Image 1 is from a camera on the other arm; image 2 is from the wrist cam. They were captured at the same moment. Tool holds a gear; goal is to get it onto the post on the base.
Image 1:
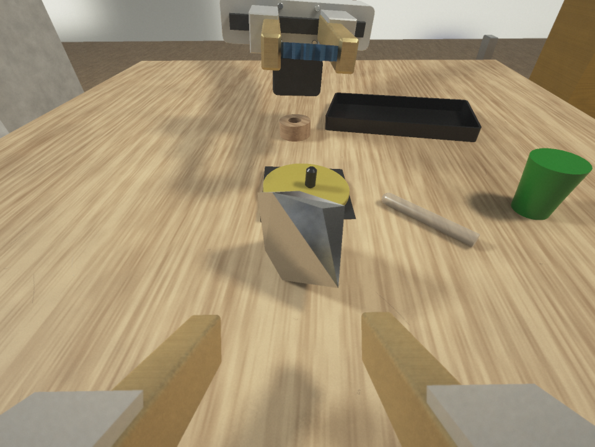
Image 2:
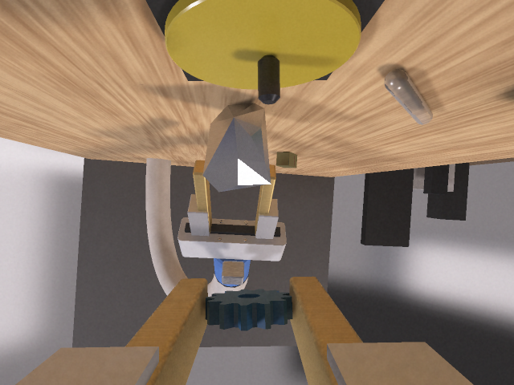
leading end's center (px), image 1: [308, 59]
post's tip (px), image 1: [311, 167]
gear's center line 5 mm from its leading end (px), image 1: [309, 50]
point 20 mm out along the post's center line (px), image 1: [314, 146]
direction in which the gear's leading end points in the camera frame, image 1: [-0.06, 0.87, 0.49]
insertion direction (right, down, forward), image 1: [-0.06, 0.76, 0.65]
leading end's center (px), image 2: [248, 295]
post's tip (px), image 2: [269, 102]
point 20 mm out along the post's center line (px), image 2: [270, 148]
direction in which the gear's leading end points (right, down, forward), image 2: [-0.03, -0.98, 0.18]
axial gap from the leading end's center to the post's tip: 0.0846 m
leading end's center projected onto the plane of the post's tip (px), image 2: [245, 104]
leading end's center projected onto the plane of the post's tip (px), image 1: [300, 168]
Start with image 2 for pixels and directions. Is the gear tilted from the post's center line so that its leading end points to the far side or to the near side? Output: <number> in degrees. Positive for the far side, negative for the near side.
+11
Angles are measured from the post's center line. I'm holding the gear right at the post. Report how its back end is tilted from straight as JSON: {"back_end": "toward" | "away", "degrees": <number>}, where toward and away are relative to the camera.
{"back_end": "toward", "degrees": 11}
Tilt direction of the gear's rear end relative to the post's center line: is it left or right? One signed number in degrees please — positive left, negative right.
-1
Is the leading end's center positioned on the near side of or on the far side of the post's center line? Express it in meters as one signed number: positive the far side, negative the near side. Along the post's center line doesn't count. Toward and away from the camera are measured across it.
+0.0017
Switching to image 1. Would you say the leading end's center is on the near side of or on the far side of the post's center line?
near side
